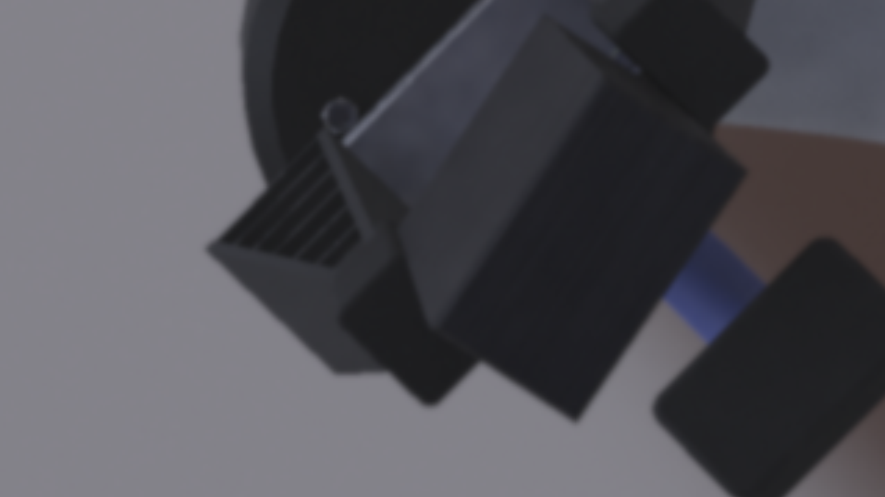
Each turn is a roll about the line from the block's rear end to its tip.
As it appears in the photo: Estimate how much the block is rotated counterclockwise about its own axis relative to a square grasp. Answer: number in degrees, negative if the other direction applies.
+11
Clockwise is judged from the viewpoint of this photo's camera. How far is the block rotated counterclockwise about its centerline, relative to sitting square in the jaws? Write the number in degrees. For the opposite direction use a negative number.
+11
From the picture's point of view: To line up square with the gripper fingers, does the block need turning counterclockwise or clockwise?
Clockwise
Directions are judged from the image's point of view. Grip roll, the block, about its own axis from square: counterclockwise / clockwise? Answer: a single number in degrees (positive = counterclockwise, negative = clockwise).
+11
